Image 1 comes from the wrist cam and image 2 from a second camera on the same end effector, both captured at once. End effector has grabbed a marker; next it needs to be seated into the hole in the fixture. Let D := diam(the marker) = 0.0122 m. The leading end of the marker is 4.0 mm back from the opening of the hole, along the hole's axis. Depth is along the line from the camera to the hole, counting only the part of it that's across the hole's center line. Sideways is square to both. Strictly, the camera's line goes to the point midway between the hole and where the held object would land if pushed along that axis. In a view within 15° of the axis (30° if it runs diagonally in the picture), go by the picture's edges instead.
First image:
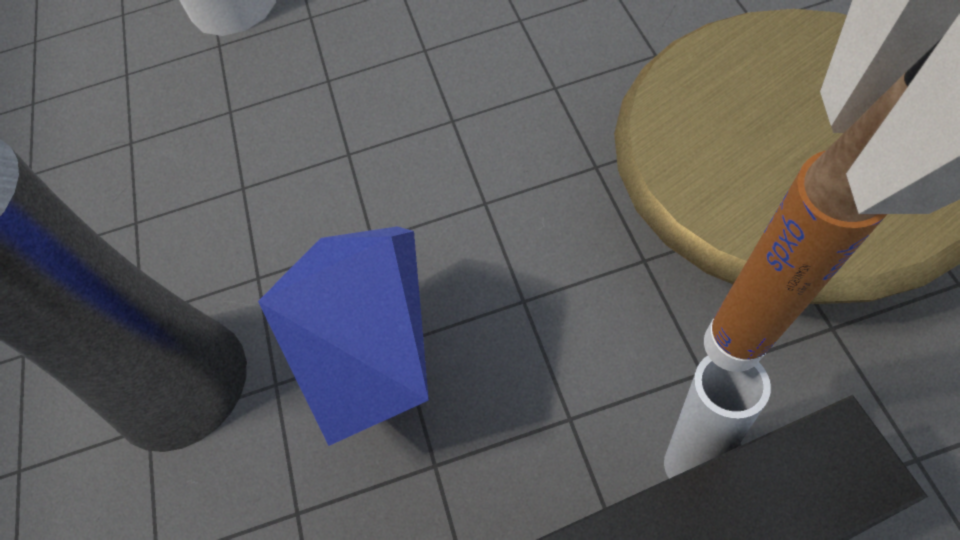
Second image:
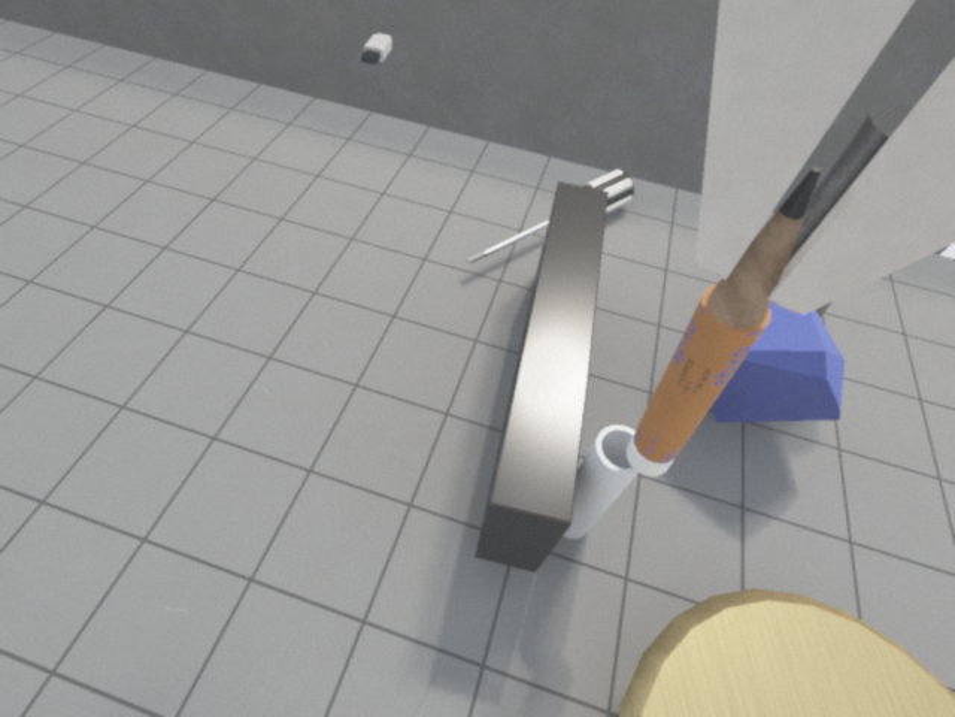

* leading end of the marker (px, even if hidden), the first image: [732, 345]
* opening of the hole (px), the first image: [732, 383]
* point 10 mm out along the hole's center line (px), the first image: [741, 365]
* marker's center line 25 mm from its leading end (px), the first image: [764, 300]
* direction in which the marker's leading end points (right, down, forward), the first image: [0.08, 0.42, 0.90]
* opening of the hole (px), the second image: [622, 448]
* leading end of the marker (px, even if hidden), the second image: [647, 457]
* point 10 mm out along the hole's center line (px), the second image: [633, 433]
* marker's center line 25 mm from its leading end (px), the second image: [673, 413]
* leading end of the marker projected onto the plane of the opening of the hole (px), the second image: [642, 463]
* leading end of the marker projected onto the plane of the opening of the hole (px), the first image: [729, 352]
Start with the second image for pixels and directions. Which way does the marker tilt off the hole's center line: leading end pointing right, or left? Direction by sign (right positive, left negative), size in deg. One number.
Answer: 5
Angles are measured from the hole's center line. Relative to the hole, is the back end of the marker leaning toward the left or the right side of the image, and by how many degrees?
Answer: Toward the left side, 5 degrees
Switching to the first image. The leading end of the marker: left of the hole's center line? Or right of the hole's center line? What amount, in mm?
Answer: 3 mm left
